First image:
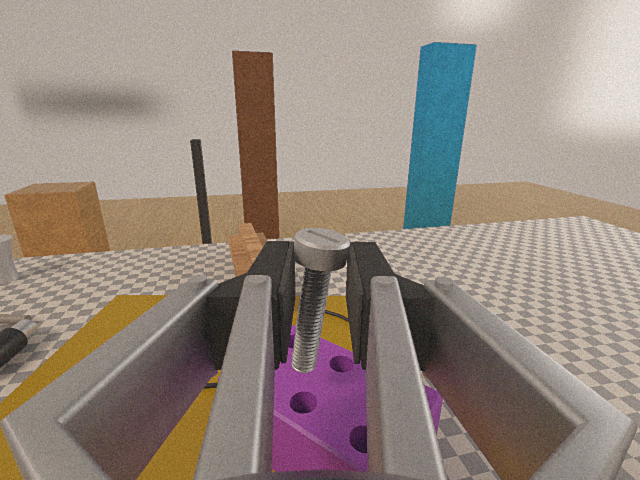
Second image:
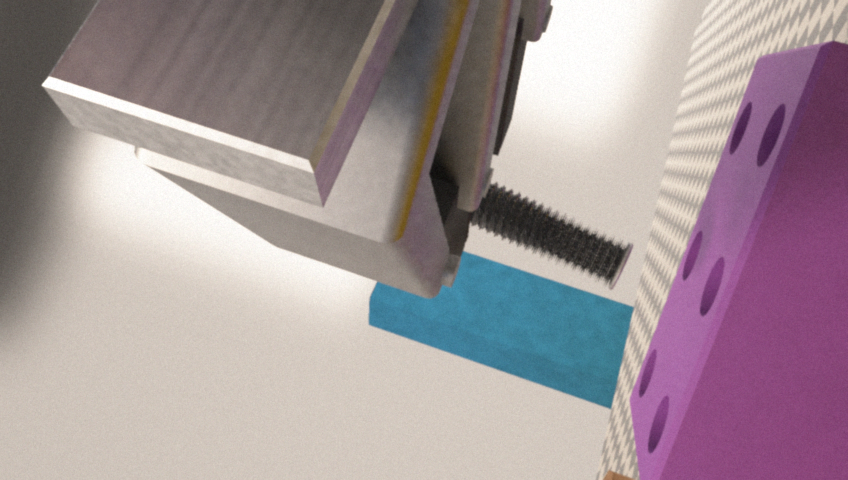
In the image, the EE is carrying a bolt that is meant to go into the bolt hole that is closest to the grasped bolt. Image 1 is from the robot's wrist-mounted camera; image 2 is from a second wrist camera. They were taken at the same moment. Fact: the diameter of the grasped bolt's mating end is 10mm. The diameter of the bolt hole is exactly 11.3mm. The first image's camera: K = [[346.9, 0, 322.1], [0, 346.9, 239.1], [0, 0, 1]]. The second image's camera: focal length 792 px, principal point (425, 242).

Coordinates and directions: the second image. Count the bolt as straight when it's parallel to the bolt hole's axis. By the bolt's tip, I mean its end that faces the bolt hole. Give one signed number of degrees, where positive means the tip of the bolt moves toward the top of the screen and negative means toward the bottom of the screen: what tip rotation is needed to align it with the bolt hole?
6.8

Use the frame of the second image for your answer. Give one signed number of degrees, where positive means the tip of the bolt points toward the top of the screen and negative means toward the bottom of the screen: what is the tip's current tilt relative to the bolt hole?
-6.8

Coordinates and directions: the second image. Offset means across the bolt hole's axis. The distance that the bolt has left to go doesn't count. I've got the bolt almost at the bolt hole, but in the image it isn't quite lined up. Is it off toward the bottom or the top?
bottom

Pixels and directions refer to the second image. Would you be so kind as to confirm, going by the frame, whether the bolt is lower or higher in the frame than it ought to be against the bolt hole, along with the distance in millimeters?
Lower, 1.6 mm

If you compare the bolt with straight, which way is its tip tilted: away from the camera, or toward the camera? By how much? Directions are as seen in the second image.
Toward the camera, 3.2 degrees

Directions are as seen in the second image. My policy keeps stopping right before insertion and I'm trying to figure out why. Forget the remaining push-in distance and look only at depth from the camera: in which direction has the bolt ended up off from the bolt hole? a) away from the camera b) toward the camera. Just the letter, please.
a

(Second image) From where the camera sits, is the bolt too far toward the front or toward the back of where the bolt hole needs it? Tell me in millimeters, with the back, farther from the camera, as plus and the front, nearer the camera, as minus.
+3.2 mm

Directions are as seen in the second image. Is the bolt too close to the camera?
No.
